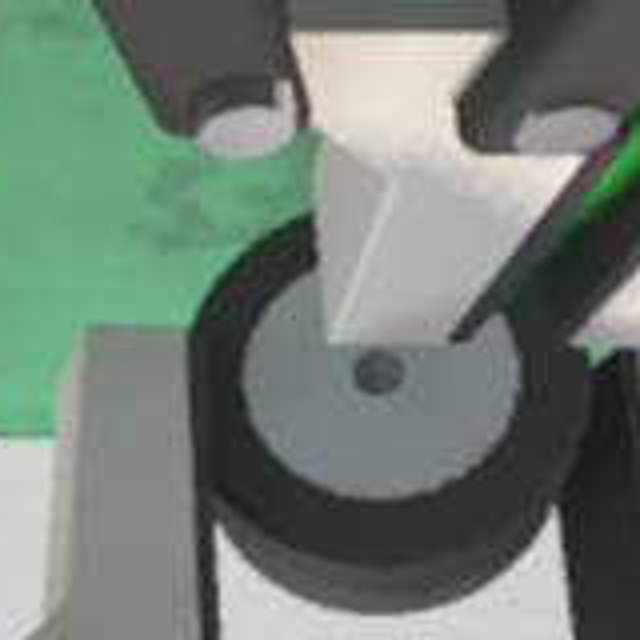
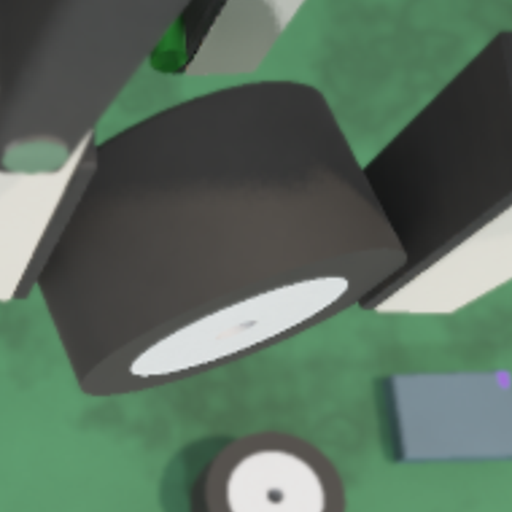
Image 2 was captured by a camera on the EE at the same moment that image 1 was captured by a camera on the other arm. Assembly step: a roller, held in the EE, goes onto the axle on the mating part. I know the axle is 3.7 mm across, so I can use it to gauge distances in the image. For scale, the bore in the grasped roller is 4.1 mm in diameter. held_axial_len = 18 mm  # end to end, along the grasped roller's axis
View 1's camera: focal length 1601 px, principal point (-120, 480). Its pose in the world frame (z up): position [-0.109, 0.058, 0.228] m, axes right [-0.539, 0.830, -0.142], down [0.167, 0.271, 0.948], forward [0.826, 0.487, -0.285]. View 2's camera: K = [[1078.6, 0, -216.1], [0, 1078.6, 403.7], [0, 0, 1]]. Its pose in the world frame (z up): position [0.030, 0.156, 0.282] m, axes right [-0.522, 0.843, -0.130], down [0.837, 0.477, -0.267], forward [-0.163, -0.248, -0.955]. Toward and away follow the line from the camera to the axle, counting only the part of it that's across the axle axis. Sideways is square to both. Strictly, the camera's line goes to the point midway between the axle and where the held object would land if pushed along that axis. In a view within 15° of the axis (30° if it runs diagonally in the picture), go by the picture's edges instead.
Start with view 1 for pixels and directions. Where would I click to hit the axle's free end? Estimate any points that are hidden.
(454, 315)

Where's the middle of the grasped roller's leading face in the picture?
(378, 372)

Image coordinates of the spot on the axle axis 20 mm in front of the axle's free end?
(359, 414)

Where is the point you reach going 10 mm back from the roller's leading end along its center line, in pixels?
(377, 414)

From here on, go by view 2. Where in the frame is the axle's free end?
(169, 67)

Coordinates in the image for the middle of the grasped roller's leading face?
(163, 172)

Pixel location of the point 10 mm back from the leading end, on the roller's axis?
(203, 258)

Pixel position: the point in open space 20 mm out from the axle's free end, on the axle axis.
(183, 241)

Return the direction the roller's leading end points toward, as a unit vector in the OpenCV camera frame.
[-0.30, -0.91, 0.28]

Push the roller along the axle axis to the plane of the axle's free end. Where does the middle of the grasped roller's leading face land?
(155, 70)

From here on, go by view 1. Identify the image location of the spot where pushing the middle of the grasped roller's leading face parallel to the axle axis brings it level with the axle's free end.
(437, 308)

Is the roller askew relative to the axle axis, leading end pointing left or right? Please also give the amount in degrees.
13° left

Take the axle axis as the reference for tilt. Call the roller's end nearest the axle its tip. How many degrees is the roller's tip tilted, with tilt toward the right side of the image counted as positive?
-13°

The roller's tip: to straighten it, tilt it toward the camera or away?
Away, by 14°.

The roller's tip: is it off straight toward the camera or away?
Toward, by 14°.

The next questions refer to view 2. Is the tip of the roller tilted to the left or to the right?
The tip is tilted to the left.

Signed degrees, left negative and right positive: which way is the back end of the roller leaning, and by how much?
+18°
